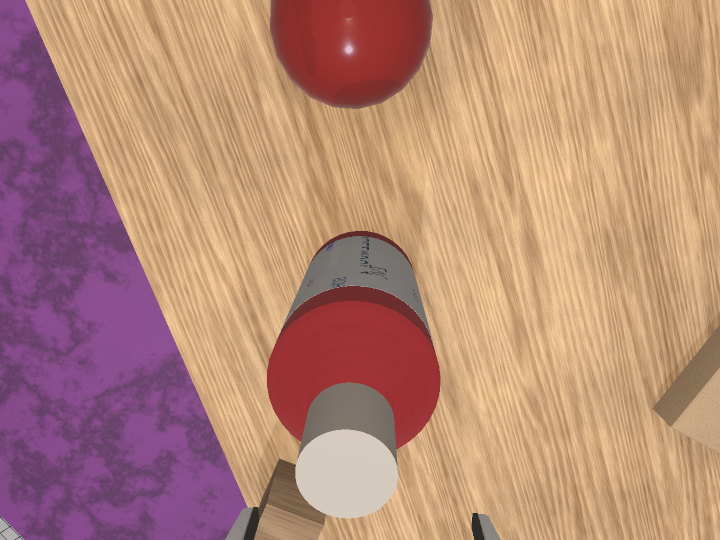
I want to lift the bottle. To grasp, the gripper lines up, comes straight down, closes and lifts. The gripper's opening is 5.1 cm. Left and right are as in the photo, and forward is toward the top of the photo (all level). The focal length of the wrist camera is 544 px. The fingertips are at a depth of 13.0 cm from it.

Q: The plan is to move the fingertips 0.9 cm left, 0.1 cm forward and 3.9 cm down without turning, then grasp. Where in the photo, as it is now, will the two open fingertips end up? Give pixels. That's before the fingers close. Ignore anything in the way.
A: (255, 422) and (420, 426)

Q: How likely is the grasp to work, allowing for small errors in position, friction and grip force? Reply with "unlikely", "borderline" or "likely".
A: likely
